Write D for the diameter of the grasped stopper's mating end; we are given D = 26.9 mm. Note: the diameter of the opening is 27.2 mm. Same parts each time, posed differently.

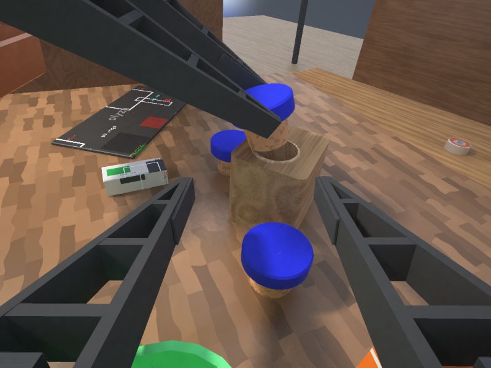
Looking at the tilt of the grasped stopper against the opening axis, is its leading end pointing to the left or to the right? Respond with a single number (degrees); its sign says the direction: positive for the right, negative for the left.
18
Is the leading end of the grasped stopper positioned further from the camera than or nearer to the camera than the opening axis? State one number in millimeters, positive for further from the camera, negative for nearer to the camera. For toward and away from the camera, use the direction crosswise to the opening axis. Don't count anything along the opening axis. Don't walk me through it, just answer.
2.1
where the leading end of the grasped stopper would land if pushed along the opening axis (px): (268, 145)

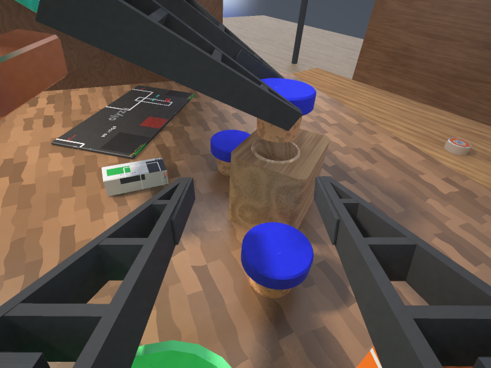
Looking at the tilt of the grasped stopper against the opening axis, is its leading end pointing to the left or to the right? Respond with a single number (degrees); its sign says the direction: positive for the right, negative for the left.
1
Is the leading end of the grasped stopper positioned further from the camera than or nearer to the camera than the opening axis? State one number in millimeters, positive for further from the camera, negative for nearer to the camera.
5.8
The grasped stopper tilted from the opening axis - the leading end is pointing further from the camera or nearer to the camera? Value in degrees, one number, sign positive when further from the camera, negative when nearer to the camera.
-2
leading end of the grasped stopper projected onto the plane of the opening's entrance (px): (275, 143)

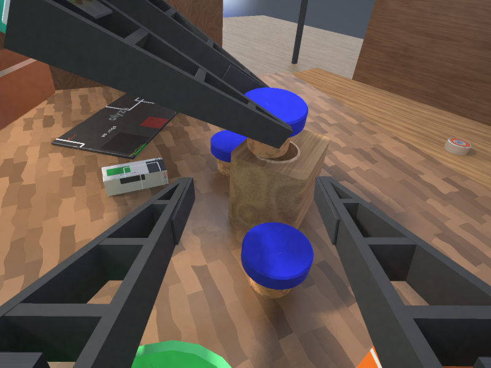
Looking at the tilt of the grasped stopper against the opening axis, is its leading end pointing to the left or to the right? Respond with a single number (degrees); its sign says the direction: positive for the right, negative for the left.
-1
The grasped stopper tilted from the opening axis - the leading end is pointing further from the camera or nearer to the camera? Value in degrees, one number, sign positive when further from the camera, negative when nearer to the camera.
8
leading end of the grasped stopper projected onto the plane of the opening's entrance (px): (267, 148)

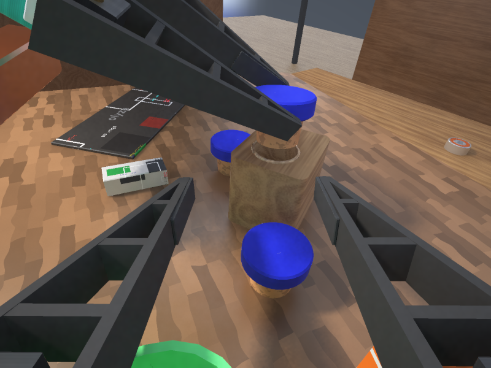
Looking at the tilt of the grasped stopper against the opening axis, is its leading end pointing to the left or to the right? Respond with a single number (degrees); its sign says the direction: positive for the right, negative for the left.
2
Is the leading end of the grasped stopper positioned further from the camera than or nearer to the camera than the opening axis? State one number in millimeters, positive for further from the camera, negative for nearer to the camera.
0.0
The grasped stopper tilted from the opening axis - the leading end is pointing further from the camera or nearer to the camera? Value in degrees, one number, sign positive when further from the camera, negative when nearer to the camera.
-5
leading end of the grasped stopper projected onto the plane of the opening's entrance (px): (275, 148)

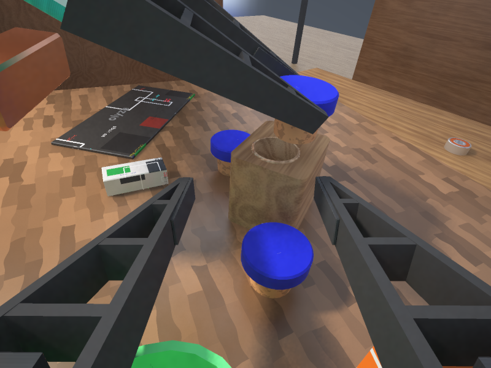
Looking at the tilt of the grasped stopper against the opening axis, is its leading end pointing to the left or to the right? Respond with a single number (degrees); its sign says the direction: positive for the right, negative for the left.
-1
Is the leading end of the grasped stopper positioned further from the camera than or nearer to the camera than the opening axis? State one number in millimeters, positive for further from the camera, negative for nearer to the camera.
3.6
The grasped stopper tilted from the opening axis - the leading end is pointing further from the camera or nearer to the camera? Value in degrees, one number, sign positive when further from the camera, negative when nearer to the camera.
2
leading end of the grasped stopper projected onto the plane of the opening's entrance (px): (291, 148)

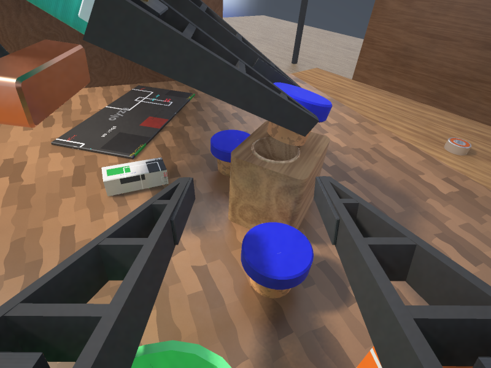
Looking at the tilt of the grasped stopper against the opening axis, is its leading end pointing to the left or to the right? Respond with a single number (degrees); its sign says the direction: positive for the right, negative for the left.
-11
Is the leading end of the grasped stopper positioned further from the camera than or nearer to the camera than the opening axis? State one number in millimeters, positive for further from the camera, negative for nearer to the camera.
9.8
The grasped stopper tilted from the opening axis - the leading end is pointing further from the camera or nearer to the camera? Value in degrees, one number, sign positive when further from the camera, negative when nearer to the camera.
-10
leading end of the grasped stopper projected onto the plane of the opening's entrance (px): (284, 142)
